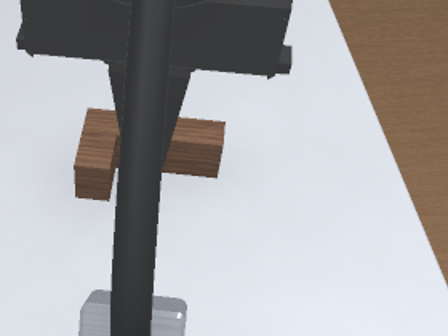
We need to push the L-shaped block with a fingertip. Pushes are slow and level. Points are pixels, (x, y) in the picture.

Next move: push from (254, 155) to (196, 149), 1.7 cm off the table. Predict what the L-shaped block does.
It slides along with almost no turn.
